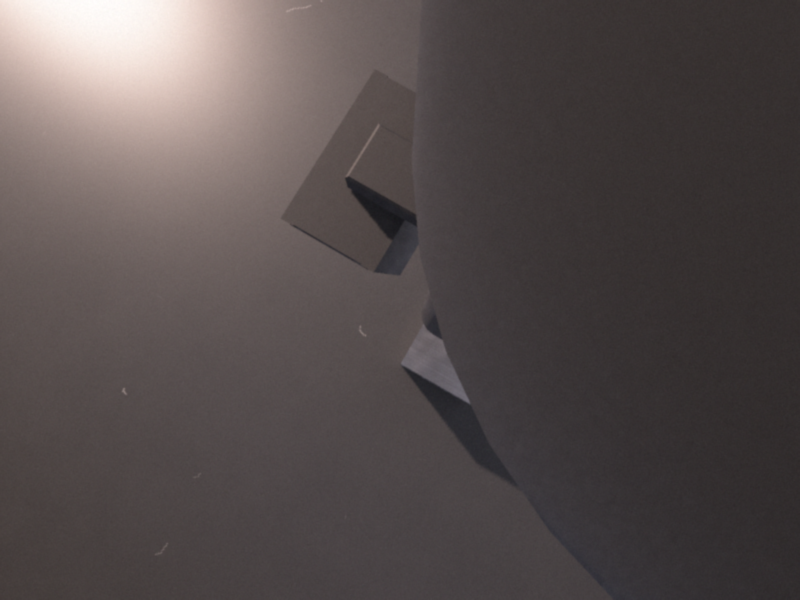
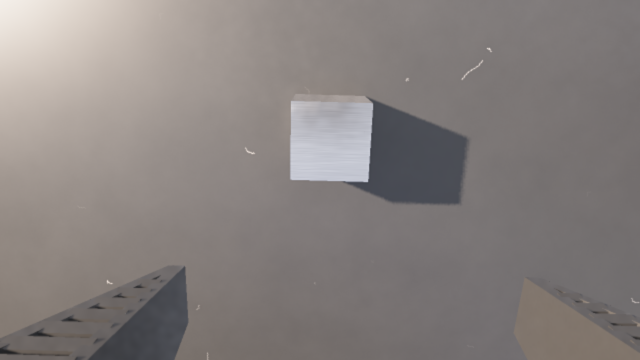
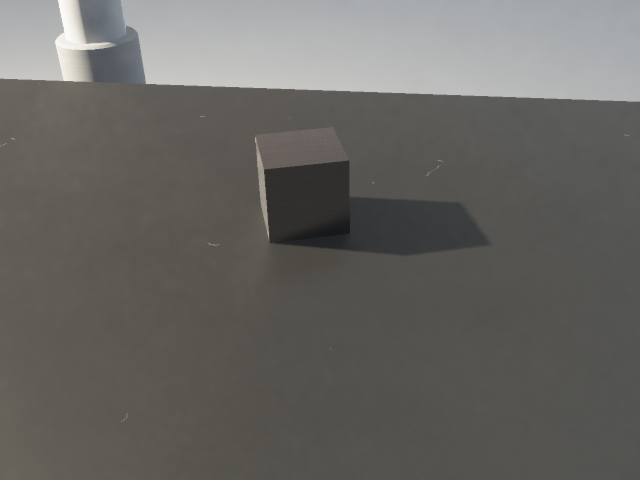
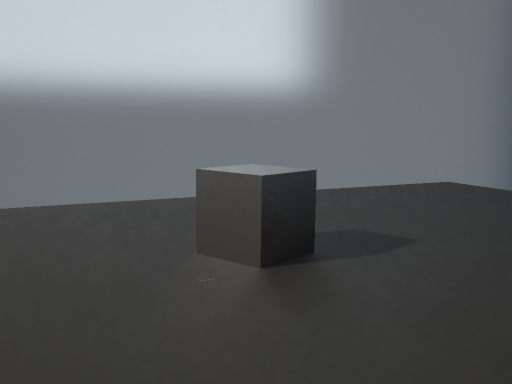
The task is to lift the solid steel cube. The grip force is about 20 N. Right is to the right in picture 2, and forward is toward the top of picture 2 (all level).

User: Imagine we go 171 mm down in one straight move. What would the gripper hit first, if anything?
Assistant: Nothing
